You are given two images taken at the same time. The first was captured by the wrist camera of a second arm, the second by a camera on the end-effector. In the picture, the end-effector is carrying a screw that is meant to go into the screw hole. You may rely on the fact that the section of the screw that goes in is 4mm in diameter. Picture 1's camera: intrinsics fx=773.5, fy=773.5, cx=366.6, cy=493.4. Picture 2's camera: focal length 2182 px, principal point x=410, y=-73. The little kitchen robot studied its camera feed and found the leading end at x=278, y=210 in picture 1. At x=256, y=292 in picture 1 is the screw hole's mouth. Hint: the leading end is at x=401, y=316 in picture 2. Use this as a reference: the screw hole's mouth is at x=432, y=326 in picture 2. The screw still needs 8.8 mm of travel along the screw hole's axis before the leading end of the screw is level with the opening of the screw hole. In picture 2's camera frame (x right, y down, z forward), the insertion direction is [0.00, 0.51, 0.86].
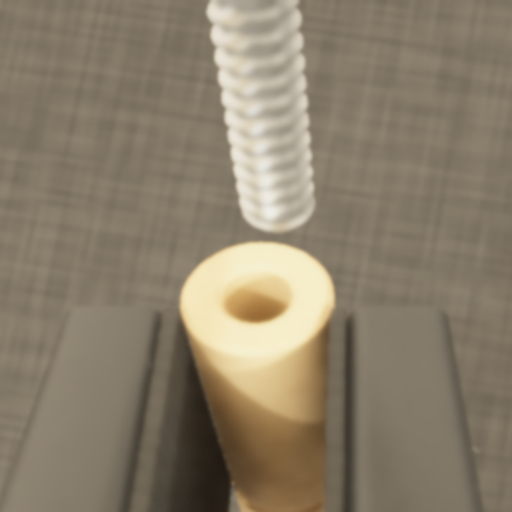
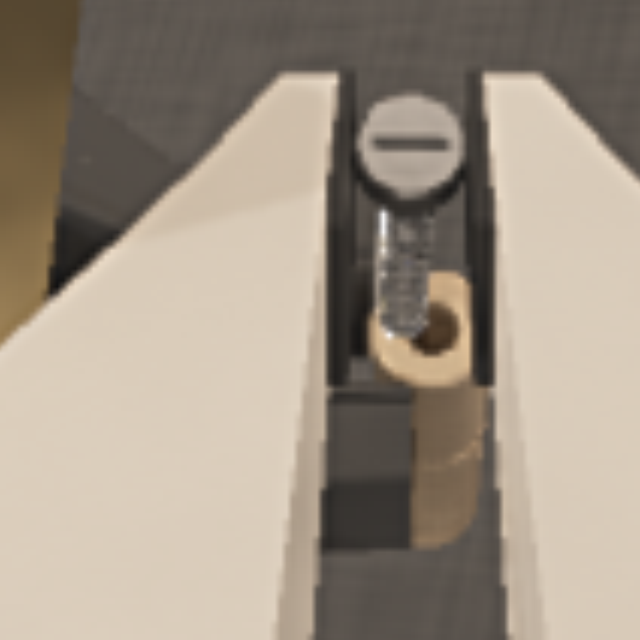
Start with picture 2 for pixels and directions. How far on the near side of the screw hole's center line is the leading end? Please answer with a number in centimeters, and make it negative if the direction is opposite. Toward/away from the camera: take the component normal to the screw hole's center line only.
0.24
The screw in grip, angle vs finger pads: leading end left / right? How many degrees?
Left, 1.3°
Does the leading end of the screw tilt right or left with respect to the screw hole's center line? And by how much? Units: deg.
Left, 1.3°
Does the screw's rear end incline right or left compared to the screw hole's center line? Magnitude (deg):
Right, 1.3°
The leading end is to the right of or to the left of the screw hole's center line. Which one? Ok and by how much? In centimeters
Left, 0.25 cm
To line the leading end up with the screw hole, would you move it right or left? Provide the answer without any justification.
Right
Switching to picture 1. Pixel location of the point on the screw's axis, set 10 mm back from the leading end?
x=255, y=20
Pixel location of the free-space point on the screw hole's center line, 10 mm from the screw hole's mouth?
x=234, y=162
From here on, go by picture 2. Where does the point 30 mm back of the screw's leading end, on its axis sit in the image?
x=410, y=157
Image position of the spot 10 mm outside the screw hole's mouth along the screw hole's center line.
x=433, y=282
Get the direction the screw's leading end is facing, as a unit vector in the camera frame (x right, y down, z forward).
[-0.02, 0.51, 0.86]
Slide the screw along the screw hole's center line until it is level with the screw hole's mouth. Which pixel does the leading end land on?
x=402, y=354
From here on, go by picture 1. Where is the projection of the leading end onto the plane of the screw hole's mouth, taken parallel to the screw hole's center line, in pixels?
x=292, y=320
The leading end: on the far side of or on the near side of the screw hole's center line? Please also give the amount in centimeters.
Near side, 0.28 cm
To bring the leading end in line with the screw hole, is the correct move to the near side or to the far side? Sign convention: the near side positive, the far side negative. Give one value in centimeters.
-0.28
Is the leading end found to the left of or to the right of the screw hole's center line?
Right
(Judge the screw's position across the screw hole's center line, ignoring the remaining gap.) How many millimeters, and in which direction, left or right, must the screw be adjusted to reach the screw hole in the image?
2.0 mm, left
